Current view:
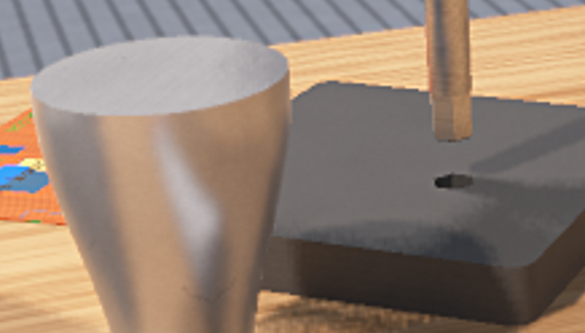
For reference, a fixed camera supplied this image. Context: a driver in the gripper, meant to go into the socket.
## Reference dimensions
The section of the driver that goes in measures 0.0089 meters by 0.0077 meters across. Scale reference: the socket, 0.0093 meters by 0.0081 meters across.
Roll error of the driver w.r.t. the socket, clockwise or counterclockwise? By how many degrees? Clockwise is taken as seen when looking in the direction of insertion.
Hard to tell from this view: somewhere between 9° clockwise and 21° counterclockwise. I'd look again from closer, or from another side.
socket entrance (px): [454, 181]
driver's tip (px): [452, 135]
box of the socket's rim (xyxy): [434, 173, 474, 189]
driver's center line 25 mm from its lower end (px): [447, 19]
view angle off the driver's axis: 70°
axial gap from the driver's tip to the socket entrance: 10 mm
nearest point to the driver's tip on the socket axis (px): [452, 136]
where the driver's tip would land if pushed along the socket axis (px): [454, 181]
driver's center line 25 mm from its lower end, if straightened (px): [447, 19]
